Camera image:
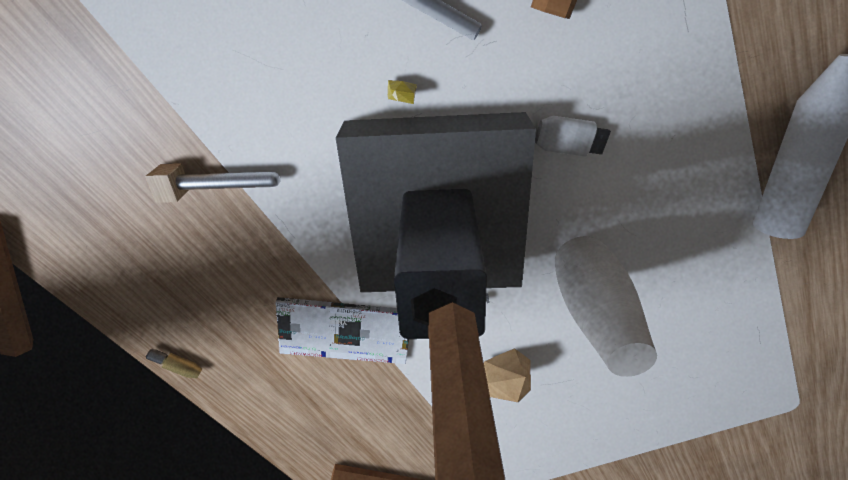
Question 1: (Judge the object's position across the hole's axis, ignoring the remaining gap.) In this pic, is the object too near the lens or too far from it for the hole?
Too near
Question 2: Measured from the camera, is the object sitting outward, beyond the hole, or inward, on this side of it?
Inward
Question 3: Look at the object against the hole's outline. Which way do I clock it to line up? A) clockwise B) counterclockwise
B
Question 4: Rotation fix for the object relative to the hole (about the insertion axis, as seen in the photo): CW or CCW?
CCW
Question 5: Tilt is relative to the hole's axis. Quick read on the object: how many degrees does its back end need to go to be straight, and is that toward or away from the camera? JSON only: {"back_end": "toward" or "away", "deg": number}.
{"back_end": "away", "deg": 2}
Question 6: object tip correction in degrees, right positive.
2
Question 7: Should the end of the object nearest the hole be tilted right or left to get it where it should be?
right
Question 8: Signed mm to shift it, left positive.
6.2 mm
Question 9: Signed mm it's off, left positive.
-6.2 mm
